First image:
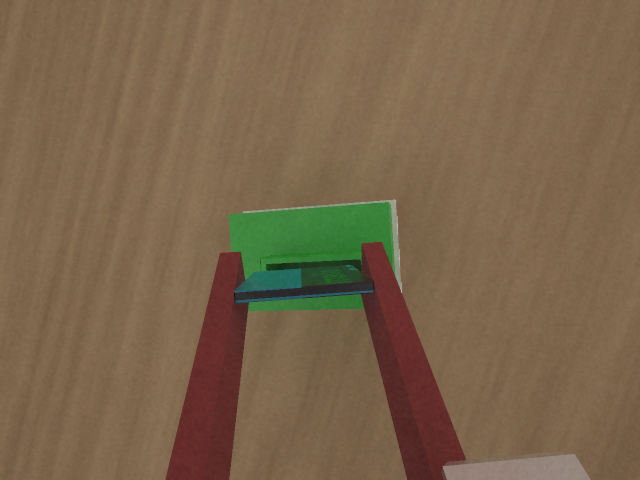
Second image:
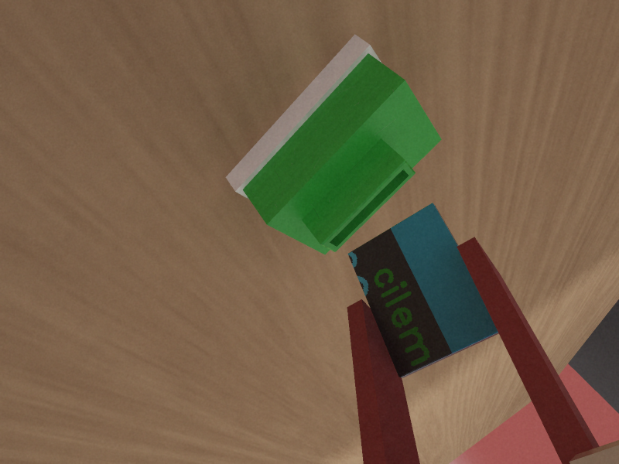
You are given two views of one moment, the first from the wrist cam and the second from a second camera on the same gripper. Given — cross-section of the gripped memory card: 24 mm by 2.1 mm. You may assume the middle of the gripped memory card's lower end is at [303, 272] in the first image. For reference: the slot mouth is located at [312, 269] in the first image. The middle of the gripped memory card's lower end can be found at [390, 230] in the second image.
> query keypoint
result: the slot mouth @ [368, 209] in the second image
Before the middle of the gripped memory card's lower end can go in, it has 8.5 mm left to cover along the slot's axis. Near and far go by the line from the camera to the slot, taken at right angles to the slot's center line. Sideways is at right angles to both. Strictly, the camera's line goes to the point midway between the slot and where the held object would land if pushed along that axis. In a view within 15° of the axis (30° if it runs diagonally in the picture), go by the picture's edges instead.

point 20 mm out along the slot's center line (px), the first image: [291, 278]
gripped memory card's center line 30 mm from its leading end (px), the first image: [304, 290]
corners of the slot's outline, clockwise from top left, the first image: [265, 264], [360, 259], [361, 274], [266, 278]
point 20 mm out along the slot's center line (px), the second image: [419, 263]
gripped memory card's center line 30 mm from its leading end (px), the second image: [446, 345]
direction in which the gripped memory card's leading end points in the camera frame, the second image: [-0.30, -0.80, 0.52]
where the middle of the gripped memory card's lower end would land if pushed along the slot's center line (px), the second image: [369, 208]
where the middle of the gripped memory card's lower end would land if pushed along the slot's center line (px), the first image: [311, 269]

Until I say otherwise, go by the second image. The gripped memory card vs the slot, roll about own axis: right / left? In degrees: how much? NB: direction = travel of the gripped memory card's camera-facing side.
0°

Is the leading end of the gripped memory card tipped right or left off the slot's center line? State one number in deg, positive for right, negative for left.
15

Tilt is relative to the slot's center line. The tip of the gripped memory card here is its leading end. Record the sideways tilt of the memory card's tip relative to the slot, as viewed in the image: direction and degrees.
Right, 15°

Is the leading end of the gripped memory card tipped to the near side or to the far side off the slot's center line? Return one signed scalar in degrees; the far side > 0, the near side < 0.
0
